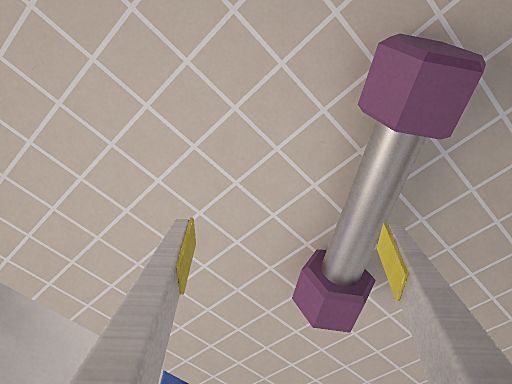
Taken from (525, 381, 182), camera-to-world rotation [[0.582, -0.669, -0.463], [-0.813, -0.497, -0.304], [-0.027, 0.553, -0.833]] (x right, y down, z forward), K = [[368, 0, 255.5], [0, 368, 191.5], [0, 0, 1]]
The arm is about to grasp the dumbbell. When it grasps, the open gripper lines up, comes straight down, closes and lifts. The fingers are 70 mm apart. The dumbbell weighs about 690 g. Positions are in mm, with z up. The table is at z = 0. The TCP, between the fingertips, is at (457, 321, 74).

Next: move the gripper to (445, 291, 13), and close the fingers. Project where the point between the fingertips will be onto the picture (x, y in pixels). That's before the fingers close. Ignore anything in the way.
(311, 201)

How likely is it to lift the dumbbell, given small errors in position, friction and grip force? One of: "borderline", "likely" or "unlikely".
unlikely
